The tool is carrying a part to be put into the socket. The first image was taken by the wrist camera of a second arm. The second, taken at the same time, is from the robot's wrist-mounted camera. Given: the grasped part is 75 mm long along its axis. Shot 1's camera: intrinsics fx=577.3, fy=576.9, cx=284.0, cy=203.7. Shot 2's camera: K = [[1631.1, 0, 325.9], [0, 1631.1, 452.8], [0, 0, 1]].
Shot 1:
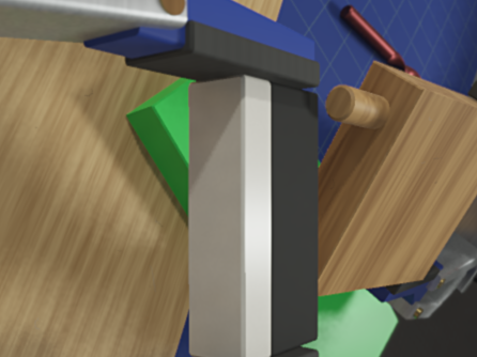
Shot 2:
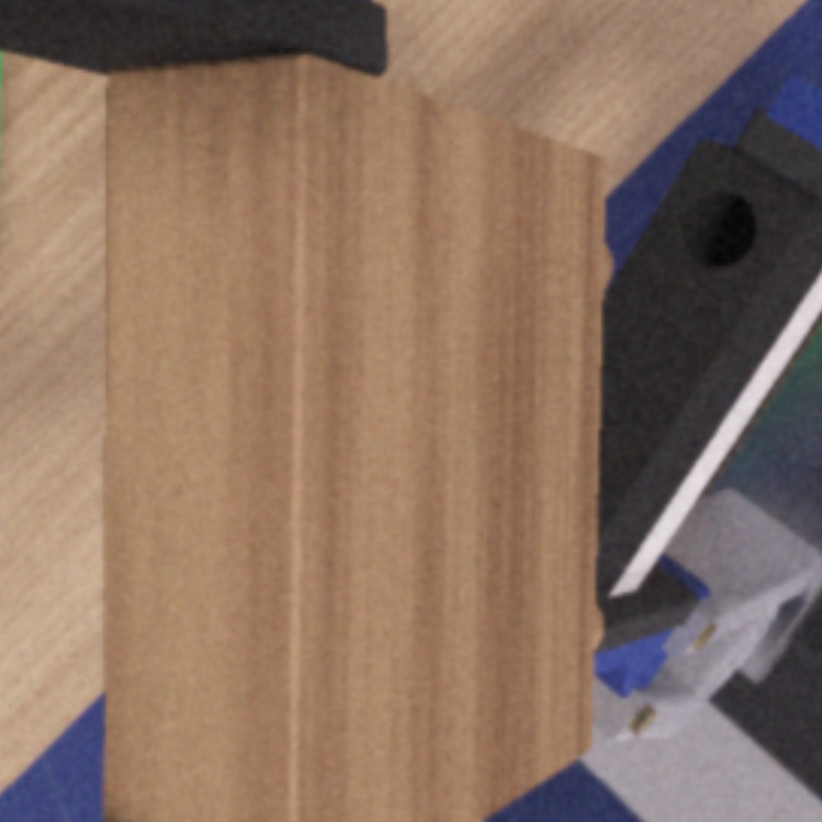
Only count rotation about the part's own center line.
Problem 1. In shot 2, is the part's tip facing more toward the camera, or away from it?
away
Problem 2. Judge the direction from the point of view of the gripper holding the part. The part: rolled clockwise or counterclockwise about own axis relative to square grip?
clockwise
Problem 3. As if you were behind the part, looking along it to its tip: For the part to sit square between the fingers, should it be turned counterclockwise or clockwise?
counterclockwise
